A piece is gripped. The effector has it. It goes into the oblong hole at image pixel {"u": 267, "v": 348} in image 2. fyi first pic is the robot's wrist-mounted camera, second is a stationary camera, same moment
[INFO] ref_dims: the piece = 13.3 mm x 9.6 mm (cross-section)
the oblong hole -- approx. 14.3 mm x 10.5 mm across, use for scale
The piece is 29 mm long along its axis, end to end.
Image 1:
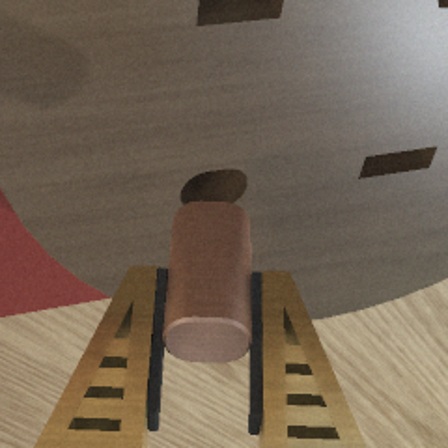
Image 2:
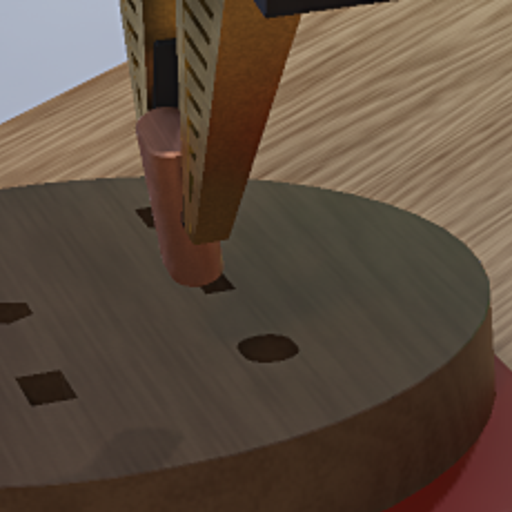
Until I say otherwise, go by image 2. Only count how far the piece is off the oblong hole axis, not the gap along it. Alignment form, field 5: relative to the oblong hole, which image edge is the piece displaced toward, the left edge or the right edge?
Left edge
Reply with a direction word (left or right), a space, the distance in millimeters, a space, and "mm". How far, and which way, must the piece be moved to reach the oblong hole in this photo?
right 11.7 mm
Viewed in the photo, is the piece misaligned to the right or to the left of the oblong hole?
Left
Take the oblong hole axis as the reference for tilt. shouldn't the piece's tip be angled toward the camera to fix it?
yes
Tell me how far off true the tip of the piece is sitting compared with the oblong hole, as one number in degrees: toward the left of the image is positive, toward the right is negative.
-3°
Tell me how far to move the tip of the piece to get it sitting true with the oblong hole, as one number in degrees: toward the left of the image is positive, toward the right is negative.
3°
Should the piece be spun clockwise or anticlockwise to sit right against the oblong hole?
clockwise
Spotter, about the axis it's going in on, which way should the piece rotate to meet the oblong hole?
Clockwise
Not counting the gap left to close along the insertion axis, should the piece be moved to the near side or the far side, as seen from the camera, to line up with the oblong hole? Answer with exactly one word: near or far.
far
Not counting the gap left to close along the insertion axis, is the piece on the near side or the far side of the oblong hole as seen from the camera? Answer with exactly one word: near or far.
near
